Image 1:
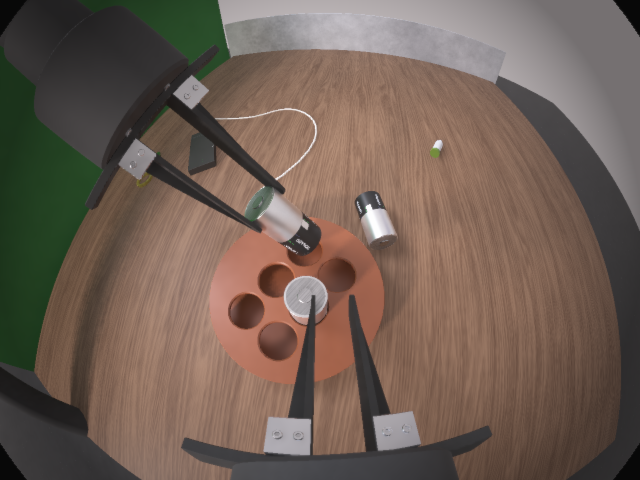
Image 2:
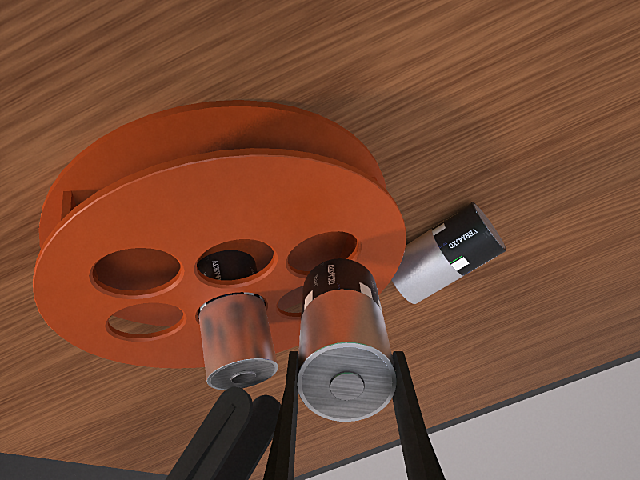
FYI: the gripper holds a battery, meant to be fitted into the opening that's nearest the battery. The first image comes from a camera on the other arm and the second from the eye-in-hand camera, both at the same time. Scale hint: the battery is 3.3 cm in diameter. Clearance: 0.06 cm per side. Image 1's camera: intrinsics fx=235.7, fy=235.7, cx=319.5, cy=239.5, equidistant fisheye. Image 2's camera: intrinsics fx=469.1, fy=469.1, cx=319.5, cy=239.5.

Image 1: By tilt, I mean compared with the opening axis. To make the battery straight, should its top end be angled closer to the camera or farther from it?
It should be angled closer to the camera.
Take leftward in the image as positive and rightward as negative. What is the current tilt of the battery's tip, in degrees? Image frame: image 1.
-32°
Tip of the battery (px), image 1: [306, 239]
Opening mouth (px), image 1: [304, 249]
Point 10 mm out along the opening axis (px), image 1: [303, 244]
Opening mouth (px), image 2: [324, 256]
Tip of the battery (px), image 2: [339, 291]
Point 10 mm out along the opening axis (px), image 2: [330, 274]
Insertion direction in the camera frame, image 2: [-0.25, -0.78, 0.57]
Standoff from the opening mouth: 18.2 mm
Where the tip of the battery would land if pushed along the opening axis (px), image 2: [328, 258]
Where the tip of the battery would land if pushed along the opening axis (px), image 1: [308, 249]
